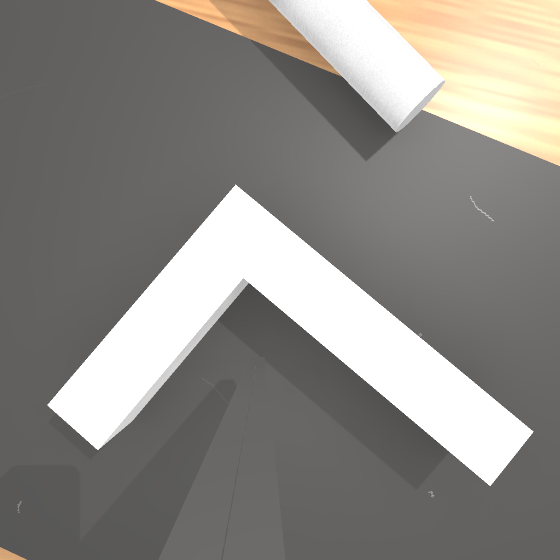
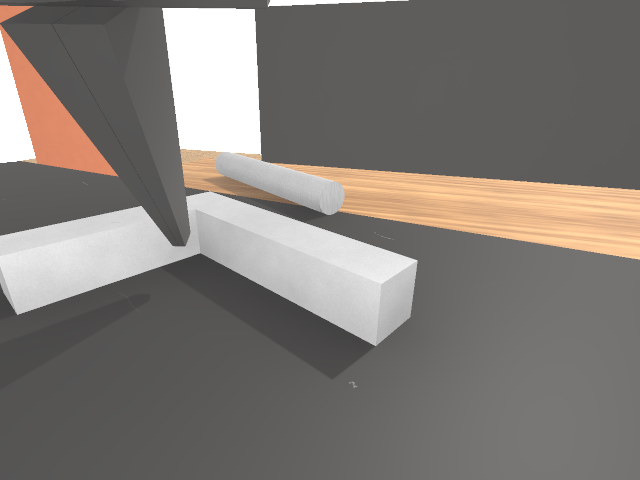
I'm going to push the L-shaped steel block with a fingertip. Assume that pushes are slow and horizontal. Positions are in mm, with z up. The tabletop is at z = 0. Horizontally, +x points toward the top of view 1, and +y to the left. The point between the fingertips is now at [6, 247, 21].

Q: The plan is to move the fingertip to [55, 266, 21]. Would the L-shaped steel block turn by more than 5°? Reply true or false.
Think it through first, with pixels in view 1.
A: The push goes from [258, 364] to [211, 238].
In view 1, it goes mostly up.
The center of mass is at [280, 330].
The push's line passes left of the center of mass.
Pushing up, left of the center of mass, turns it clockwise.
Answer: true
